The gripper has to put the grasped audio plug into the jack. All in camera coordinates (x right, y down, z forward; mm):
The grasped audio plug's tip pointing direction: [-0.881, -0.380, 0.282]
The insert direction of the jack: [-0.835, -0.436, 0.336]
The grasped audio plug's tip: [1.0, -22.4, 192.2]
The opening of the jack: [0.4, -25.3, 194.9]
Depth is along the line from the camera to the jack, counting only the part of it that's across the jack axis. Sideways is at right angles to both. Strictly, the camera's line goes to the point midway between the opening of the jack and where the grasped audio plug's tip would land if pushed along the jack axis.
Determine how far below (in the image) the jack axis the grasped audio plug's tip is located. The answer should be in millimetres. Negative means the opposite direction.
+2.0
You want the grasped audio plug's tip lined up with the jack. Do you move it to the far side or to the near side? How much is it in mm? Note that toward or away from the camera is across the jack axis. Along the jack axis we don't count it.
Far side, 2.1 mm
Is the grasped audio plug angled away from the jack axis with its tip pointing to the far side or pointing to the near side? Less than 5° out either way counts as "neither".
neither
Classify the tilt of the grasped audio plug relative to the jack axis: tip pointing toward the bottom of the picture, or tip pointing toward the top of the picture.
Down
